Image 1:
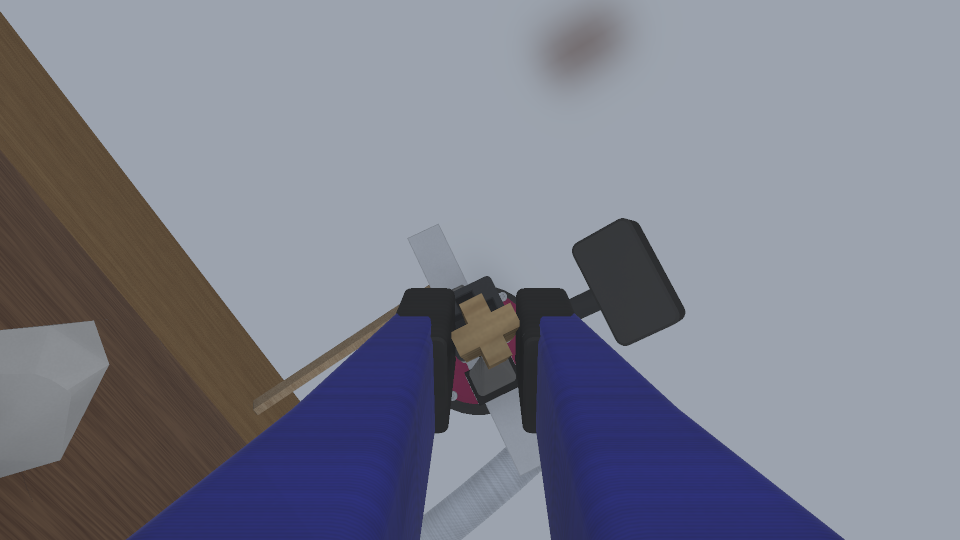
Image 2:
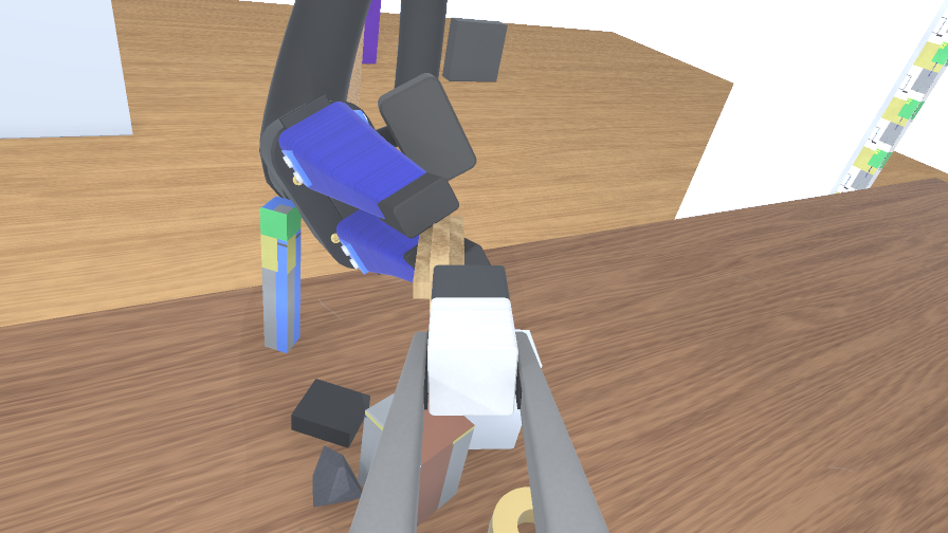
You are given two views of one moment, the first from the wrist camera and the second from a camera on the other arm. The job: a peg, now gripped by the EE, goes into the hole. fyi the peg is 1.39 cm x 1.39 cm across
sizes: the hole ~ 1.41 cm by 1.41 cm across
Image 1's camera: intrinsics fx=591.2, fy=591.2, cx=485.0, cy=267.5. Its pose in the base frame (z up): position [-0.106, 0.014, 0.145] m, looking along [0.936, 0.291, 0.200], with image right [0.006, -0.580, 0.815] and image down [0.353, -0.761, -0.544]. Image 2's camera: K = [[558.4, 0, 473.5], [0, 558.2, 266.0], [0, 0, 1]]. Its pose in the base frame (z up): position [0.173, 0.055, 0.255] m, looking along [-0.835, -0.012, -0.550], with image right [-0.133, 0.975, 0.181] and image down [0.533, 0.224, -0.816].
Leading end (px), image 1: (485, 342)
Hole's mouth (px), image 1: (474, 317)
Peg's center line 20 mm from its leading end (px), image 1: (485, 337)
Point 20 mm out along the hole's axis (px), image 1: (472, 309)
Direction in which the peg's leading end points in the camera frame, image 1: [0.00, 0.18, 0.98]
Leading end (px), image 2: (439, 290)
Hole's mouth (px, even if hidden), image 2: (468, 295)
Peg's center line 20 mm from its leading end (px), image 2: (440, 256)
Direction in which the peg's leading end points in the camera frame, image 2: [0.03, 0.48, -0.88]
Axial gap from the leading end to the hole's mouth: 3.0 mm
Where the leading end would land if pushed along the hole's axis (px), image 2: (438, 296)
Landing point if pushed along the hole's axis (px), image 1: (485, 343)

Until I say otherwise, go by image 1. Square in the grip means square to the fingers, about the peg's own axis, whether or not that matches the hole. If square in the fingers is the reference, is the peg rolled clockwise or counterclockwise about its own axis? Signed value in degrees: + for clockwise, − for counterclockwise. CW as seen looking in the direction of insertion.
-26.7

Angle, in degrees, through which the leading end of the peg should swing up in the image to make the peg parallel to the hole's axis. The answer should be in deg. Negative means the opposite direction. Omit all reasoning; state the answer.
0.0

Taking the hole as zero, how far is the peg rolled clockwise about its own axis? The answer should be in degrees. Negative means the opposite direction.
-0.7

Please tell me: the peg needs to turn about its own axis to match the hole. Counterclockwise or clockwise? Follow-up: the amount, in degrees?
Clockwise, 0.7°

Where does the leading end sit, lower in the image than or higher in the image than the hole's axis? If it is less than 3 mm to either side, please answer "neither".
Lower

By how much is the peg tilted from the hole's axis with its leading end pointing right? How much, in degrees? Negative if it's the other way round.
0.0

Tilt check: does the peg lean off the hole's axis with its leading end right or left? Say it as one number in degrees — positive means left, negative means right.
0.0
